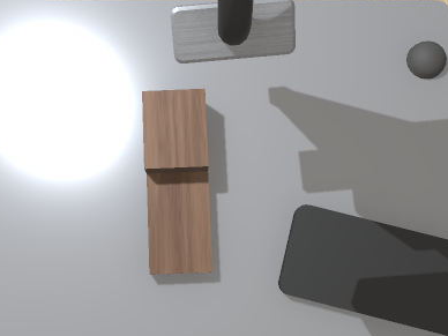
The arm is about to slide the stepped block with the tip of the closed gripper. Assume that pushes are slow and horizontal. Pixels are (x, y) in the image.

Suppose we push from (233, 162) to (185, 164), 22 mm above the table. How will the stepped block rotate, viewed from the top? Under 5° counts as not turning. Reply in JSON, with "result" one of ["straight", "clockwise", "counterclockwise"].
{"result": "straight"}
